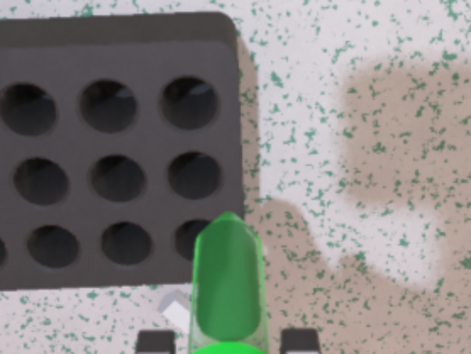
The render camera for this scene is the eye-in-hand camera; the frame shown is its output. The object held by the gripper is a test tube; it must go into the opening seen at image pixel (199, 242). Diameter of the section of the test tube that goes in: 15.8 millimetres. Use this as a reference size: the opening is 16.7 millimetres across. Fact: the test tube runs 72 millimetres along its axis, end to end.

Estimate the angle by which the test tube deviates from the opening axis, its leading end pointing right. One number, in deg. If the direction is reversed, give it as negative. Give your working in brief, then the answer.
Leading end at (228, 218)
50 mm back along its center line: (228, 350)
If it were straight, that would be at (229, 349)
The difference has a component of 0.9 px left
At about 5.21 px/mm, that's 0.9 / 5.21 = 0.2 mm
Its back end leans asin(0.2 / 50) = 0° that way
=> 0

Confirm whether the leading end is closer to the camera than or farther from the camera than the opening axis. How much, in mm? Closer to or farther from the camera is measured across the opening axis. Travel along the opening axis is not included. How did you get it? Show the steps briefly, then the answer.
Leading end at (228, 218), opening at (199, 242)
Gap along the axis ≈ 36.7 mm
Pushed straight in, it lands at (228, 157)
Its miss has a component of 86.8 px closer to the camera
Scale that way ≈ 2.8 px/mm
Offset = 86.8 / 2.8 = 31.0 mm
=> closer, 31.0 mm
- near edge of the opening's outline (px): (199, 220)
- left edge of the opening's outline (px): (173, 242)
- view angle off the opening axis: 32°
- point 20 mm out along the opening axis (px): (196, 279)
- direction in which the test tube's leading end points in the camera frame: [-0.01, -0.46, 0.89]
